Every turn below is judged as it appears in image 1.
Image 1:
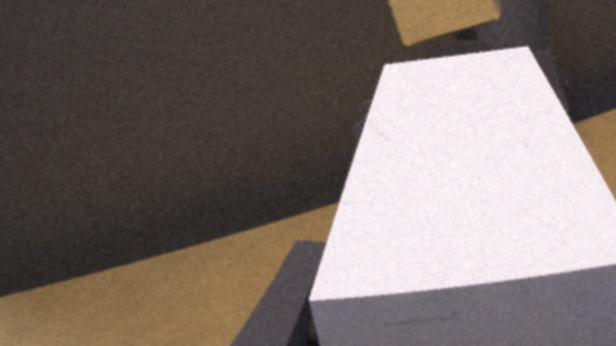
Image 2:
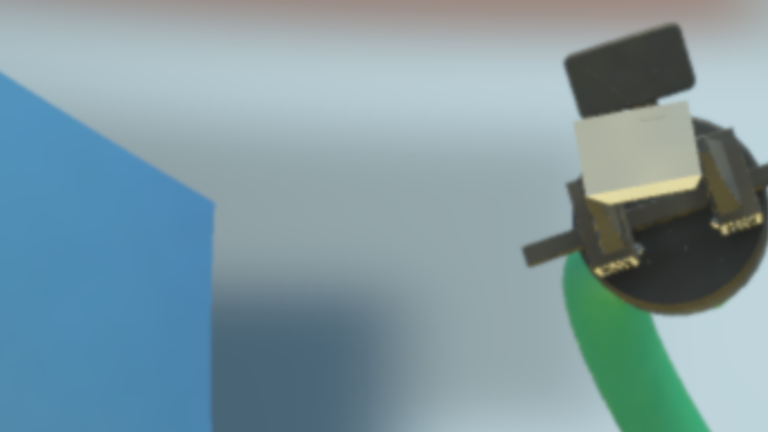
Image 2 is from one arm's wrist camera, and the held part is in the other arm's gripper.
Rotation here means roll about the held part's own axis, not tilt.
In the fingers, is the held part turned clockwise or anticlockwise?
anticlockwise

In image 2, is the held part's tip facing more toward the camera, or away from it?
toward
